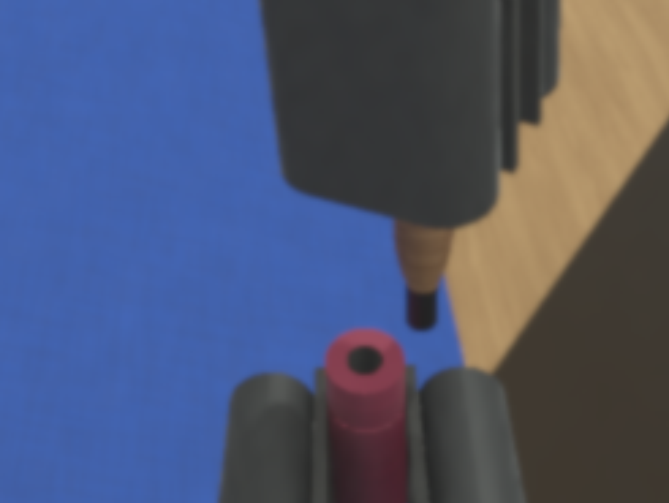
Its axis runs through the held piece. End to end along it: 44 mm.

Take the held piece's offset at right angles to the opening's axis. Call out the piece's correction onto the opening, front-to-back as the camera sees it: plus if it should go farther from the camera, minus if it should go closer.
-5 mm
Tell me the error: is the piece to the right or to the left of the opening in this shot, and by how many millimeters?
To the right, 6 millimeters
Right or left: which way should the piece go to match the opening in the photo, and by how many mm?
Left, 6 mm
